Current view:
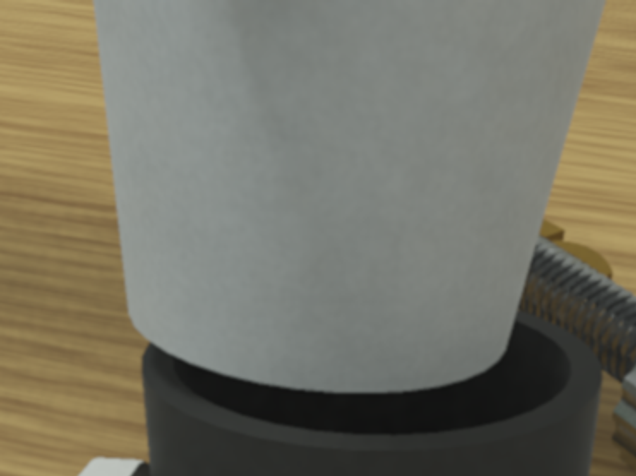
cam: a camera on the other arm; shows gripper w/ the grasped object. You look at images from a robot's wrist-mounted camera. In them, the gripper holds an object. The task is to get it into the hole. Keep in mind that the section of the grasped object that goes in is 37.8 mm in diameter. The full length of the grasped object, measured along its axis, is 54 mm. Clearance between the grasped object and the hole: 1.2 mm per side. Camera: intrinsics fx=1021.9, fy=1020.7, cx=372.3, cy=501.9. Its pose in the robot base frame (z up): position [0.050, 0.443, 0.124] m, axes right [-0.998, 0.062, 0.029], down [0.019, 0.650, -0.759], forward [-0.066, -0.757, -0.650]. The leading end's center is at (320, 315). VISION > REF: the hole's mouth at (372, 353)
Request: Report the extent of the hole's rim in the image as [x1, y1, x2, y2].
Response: [173, 295, 571, 435]
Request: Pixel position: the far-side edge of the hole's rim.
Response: (369, 295)
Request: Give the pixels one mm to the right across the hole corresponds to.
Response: 9.8
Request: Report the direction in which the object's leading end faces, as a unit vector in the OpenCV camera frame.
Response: [-0.11, 0.86, 0.49]
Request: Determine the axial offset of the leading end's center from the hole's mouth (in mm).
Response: 4 mm
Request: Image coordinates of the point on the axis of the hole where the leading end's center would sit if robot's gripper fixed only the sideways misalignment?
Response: (373, 319)
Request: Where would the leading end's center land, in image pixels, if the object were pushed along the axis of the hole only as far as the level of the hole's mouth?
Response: (320, 349)
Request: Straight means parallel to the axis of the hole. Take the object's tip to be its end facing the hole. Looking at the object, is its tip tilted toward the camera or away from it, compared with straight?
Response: away
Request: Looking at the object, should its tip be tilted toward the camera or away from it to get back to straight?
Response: toward
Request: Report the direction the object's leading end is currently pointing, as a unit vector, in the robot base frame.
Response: [0.09, 0.18, -0.98]
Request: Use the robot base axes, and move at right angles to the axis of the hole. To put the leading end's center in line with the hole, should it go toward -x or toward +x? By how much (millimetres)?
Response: -x, 5 mm
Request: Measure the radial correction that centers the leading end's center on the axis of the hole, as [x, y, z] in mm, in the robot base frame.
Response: [-5.3, 1.2, 0.2]
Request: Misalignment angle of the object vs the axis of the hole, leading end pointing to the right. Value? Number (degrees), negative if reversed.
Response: -4.8
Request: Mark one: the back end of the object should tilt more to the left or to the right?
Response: left
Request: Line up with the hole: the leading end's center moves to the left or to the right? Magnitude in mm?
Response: right, 5 mm
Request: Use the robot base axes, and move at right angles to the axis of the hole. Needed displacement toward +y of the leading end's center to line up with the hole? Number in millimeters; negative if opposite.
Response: 1
